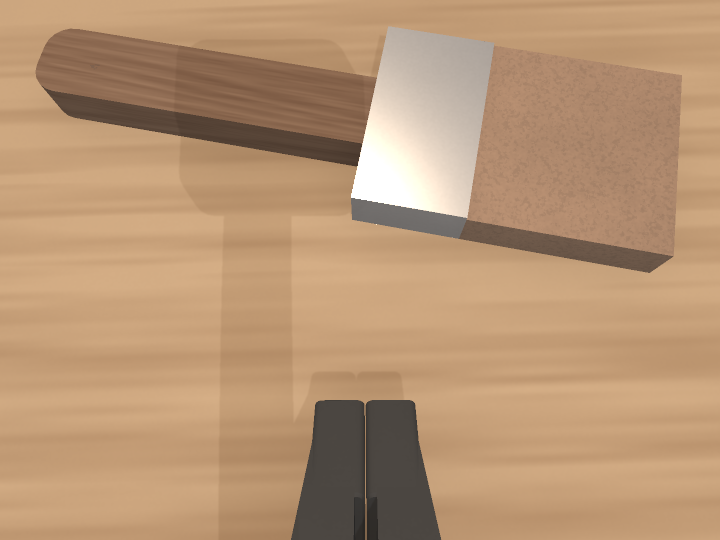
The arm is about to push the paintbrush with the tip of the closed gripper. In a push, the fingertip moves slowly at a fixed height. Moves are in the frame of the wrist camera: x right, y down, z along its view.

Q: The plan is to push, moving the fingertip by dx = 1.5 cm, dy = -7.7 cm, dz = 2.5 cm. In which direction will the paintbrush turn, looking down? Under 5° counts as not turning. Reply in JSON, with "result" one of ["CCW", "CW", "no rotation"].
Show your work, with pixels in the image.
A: The push goes from (365, 426) to (425, 85).
In the image, it goes mostly up.
The center of mass is at (401, 128). Projected to the push's height, it's at (402, 123).
The push's line passes right of the center of mass.
Pushing up, right of the center of mass, turns it counterclockwise.
Answer: {"result": "CCW"}
